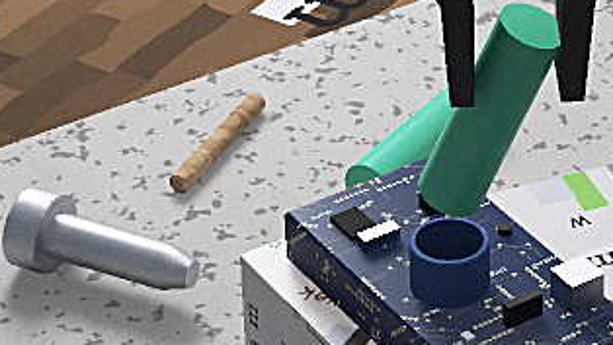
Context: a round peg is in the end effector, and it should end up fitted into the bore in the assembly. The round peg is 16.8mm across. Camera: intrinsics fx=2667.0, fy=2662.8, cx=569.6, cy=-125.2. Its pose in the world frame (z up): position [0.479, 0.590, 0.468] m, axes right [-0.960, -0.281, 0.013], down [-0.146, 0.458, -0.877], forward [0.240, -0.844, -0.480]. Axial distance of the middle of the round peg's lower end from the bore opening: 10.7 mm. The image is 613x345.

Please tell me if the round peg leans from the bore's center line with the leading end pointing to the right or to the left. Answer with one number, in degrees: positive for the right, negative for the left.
-21.2

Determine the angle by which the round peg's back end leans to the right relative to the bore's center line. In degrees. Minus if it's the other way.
21.2

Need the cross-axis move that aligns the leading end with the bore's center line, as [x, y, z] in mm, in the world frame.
[-1.5, 4.8, 0.0]

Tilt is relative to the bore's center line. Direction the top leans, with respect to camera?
Toward the camera.

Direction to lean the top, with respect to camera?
Away from the camera.

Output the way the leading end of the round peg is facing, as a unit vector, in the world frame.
[0.37, 0.03, -0.93]

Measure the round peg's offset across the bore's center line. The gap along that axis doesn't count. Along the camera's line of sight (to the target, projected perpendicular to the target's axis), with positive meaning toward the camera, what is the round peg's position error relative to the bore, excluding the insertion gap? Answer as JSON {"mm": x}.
{"mm": -5.1}

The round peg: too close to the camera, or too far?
Too far

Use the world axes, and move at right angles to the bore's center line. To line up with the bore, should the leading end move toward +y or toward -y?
+y

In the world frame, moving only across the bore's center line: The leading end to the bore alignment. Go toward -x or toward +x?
-x

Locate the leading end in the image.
(449, 193)

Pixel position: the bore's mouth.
(449, 239)

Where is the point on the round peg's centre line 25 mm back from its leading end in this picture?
(485, 120)

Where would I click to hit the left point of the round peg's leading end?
(418, 184)

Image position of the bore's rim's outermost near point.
(449, 260)

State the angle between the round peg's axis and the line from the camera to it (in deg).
52.3°

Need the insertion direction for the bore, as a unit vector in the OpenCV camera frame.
[-0.01, 0.88, 0.48]

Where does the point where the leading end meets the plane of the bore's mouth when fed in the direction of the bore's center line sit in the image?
(449, 227)

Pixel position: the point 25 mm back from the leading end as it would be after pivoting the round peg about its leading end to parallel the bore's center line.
(448, 110)
